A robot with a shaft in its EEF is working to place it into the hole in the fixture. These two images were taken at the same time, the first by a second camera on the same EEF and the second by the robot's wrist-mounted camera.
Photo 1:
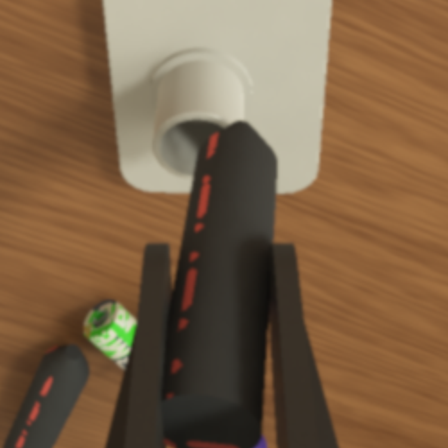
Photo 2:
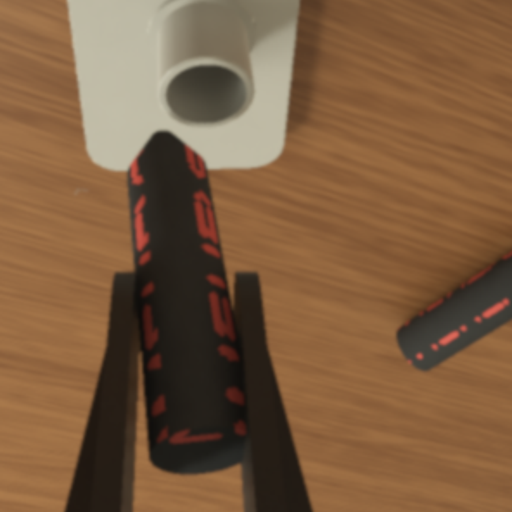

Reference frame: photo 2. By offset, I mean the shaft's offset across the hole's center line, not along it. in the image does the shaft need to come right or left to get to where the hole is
right
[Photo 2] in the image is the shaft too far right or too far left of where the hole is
too far left
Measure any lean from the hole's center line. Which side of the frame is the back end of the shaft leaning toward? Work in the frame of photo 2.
Right
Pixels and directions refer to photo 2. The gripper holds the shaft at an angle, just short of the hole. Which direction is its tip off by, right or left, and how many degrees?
Left, 5 degrees
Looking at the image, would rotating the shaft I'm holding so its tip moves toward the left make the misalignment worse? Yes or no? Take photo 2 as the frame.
Yes
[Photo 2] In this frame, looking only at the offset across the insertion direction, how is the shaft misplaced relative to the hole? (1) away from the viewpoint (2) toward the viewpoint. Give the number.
1
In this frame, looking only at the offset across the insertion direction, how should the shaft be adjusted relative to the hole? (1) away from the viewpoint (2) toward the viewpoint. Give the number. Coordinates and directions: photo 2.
2
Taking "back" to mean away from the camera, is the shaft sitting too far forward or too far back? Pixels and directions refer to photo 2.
too far back
